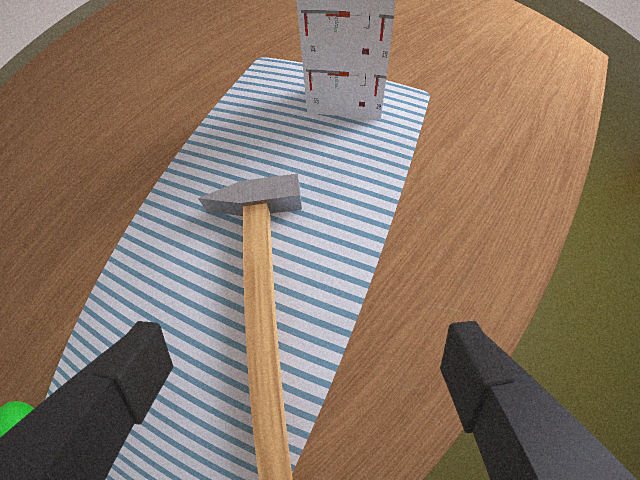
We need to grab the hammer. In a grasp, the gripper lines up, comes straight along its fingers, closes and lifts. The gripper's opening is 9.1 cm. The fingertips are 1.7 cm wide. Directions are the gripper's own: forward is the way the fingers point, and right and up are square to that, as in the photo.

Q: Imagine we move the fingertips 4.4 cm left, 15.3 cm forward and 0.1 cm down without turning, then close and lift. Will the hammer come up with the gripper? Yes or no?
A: Yes

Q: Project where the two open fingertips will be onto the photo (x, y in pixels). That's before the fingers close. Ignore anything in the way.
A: (204, 222) and (320, 219)

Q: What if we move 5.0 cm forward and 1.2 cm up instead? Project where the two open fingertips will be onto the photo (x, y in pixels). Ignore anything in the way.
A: (207, 257) and (413, 254)

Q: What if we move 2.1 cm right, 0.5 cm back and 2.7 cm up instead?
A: (202, 282) and (526, 273)

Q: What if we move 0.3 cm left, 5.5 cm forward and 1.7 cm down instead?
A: (214, 307) and (398, 306)

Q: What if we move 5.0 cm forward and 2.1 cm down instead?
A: (219, 319) and (406, 318)

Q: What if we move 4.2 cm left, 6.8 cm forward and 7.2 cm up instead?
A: (134, 133) and (313, 114)

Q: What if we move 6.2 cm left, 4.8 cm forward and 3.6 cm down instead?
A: (124, 337) and (278, 348)

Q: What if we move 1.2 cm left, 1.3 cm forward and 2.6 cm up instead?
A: (138, 260) and (408, 257)
